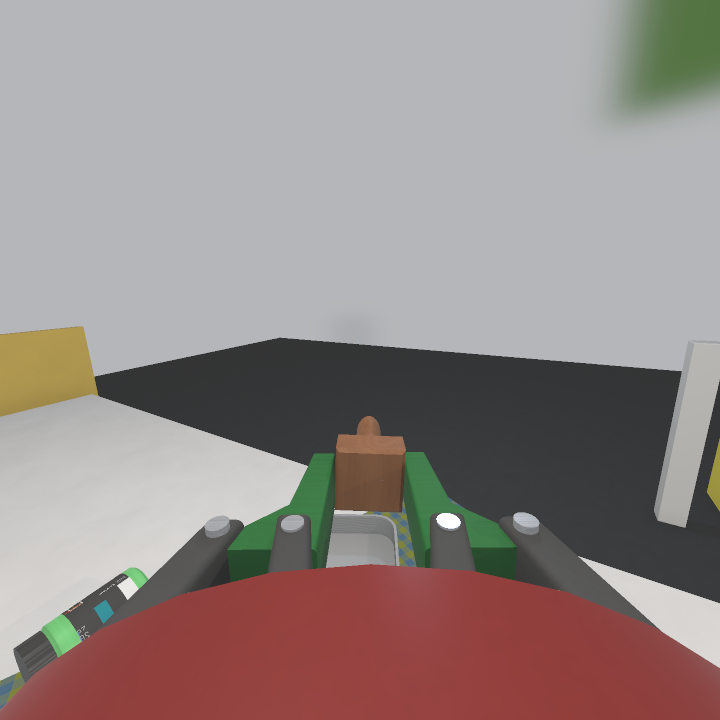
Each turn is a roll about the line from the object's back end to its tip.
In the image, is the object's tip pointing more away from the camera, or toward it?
away

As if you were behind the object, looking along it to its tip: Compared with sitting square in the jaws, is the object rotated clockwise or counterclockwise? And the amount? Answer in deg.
clockwise, 3.2°
